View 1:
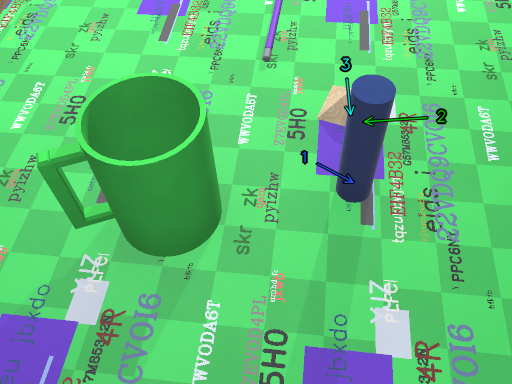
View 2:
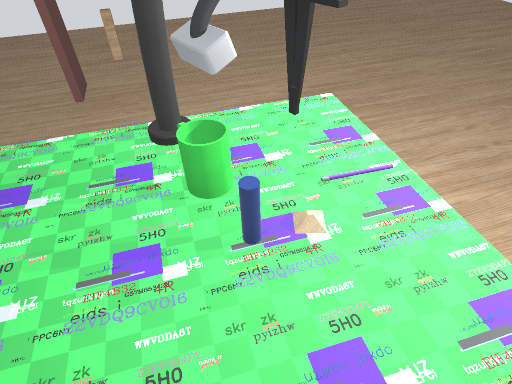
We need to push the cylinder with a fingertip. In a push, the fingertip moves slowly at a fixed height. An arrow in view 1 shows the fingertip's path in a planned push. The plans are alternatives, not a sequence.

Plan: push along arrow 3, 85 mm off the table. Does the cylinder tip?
Yes

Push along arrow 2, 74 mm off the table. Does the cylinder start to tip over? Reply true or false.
true
